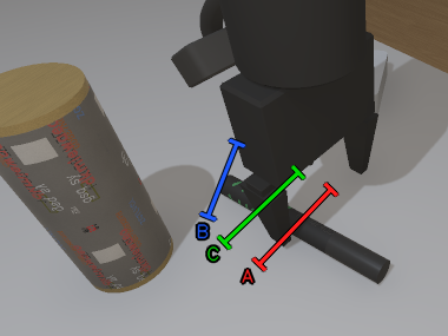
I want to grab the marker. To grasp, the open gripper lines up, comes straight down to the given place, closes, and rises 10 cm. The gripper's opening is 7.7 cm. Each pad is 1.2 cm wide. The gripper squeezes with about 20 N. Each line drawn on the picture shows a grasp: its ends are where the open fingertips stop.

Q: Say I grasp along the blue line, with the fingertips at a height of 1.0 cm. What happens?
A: A finger catches its edge, and pushes it aside.
